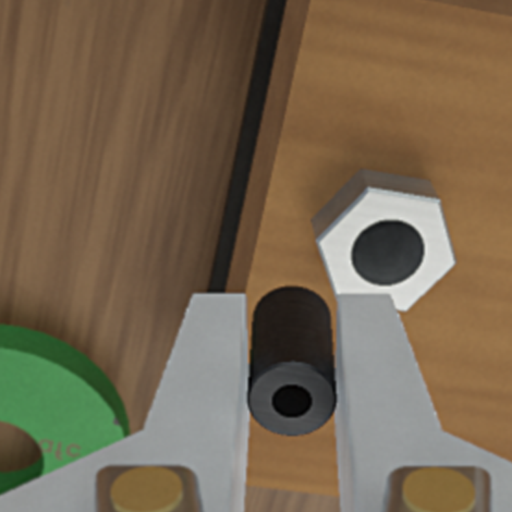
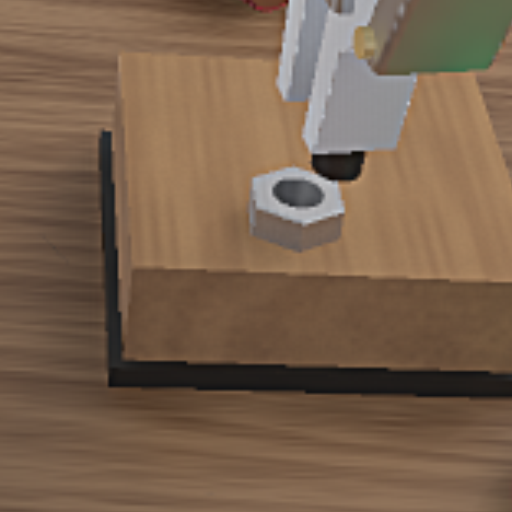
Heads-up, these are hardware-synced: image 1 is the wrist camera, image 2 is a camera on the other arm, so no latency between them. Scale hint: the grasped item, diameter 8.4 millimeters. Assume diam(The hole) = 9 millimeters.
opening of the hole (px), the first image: (387, 253)
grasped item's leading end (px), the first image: (291, 320)
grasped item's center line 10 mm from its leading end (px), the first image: (291, 372)
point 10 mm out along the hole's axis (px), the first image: (403, 293)
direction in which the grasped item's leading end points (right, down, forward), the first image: [0.03, -0.48, 0.87]
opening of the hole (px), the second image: (298, 193)
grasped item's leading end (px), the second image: (336, 166)
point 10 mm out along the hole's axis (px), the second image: (305, 144)
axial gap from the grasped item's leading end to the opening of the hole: 14 mm
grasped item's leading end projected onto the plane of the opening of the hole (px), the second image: (324, 236)
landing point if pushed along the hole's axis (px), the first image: (281, 260)
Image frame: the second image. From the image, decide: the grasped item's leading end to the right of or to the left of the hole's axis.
right
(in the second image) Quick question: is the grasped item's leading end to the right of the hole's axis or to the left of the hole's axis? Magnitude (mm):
right, 6 mm
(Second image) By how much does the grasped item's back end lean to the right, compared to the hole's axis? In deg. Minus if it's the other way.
2
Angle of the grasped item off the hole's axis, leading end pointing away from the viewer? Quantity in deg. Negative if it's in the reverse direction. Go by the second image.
4
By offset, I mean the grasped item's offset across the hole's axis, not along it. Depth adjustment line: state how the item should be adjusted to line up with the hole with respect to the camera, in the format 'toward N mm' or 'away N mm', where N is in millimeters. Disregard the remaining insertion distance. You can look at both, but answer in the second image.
away 11 mm
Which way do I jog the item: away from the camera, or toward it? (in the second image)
away
